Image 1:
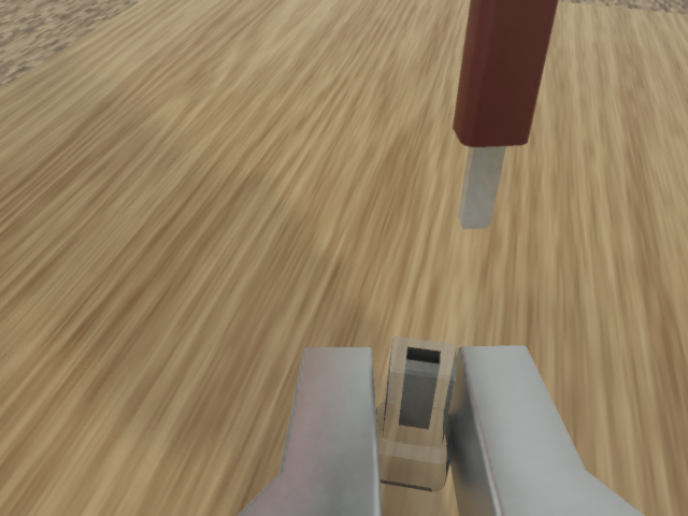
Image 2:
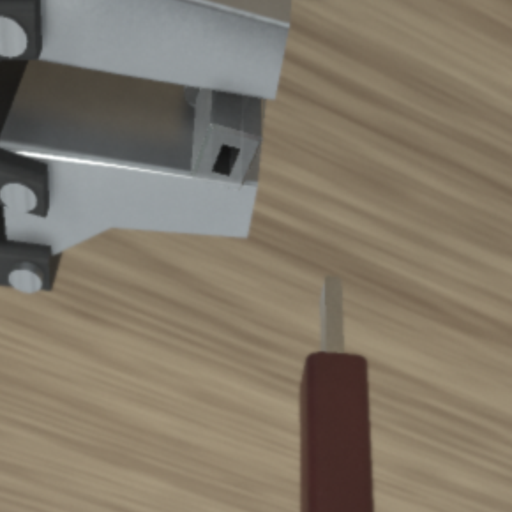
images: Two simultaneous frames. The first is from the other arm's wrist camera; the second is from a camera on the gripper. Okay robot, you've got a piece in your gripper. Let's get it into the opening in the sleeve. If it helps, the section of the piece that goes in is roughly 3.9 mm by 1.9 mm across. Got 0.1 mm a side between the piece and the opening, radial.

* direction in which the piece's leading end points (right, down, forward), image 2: [0.05, -0.80, 0.60]
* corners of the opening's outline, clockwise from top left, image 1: [407, 346], [440, 351], [440, 364], [406, 359]
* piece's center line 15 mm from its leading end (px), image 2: [333, 389]
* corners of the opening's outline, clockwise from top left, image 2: [222, 143], [240, 148], [229, 176], [211, 171]
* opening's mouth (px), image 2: [225, 160]
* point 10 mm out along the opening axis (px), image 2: [223, 221]
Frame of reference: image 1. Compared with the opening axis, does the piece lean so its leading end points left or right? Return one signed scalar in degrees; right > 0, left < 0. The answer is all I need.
0
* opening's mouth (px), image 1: [423, 355]
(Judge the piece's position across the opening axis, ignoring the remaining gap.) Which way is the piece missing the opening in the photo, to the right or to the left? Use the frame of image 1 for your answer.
It's missing it to the right.
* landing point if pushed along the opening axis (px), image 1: [461, 287]
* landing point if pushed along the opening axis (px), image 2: [326, 219]
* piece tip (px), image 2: [330, 285]
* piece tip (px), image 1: [473, 225]
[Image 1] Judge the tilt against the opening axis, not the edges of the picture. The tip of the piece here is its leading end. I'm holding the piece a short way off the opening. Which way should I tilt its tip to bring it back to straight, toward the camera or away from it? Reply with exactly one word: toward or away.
toward
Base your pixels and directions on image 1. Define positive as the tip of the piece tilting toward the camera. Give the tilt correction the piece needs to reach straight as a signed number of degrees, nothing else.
2
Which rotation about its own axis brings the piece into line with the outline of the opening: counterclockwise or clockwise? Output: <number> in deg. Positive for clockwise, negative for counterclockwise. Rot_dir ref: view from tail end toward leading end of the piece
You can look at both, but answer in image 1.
15
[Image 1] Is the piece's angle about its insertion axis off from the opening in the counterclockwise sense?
Yes.
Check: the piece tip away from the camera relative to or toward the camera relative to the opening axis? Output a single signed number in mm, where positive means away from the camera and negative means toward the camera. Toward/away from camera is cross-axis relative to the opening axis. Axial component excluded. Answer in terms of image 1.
14.8
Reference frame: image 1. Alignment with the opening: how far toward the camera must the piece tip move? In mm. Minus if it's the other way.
14.8
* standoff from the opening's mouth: 10.8 mm
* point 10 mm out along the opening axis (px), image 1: [432, 294]
